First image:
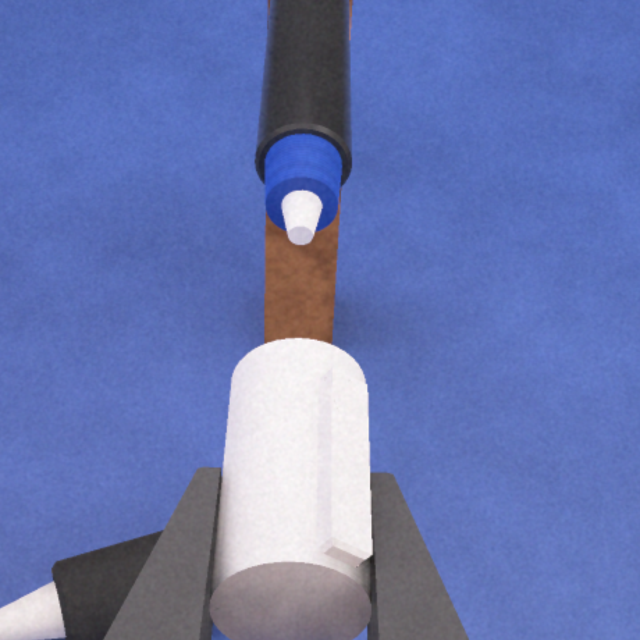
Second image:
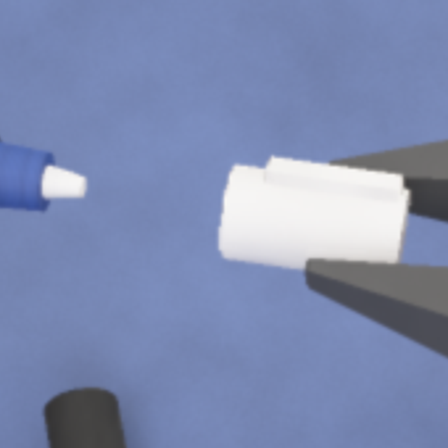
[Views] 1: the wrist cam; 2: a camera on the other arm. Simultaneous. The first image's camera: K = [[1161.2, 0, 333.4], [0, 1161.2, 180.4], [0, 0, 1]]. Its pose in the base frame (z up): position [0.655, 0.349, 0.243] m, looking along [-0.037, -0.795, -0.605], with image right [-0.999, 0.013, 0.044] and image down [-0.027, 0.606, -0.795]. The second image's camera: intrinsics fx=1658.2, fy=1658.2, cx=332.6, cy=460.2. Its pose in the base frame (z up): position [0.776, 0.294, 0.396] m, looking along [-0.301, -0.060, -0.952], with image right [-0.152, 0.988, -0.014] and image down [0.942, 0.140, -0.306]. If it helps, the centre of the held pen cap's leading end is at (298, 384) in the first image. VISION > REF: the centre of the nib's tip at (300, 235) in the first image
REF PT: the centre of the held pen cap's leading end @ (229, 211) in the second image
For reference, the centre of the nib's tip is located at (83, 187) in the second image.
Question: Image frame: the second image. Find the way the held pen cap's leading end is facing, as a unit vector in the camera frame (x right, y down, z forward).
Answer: [-0.99, -0.15, 0.07]

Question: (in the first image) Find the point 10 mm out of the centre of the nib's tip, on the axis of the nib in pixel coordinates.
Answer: (298, 285)

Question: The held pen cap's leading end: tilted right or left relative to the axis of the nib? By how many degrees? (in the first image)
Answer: 0 degrees

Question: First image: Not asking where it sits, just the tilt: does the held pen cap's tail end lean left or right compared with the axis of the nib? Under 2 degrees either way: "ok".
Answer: ok

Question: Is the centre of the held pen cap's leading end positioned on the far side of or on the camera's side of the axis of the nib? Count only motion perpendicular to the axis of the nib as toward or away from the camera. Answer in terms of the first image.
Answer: Far side

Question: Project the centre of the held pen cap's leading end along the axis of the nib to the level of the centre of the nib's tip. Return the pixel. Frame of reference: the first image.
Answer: (303, 246)

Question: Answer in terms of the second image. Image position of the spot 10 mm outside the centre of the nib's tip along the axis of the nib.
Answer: (140, 196)

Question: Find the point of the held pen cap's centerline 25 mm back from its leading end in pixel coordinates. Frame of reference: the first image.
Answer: (292, 568)

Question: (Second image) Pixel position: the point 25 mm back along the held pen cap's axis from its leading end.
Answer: (374, 232)

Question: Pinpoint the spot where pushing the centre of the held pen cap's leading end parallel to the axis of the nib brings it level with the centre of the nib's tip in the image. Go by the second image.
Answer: (85, 190)

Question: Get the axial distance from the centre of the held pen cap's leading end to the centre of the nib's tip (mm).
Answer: 25.0 mm
